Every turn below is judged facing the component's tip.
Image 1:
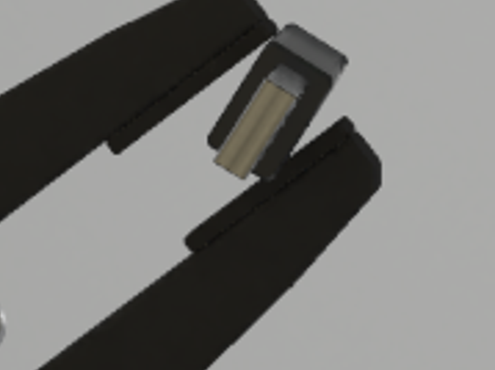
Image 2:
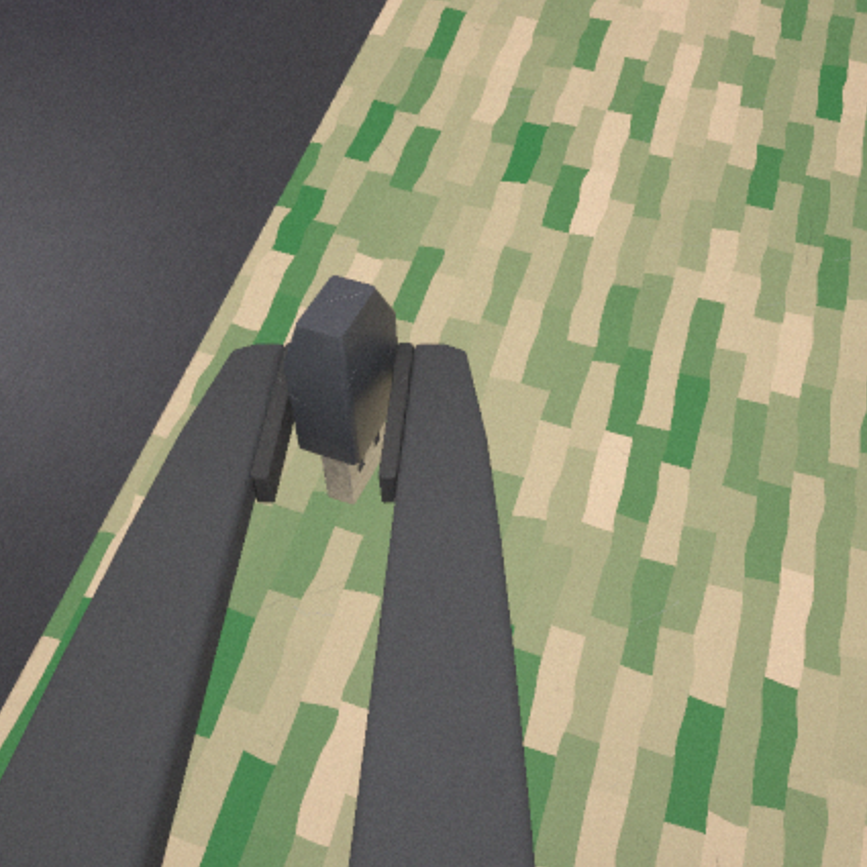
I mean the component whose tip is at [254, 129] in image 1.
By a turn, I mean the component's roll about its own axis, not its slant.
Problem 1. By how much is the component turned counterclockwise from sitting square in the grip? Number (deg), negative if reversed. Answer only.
20
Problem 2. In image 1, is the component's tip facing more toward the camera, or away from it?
Toward
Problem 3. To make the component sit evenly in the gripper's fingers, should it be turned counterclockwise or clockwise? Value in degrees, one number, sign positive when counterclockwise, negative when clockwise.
-20
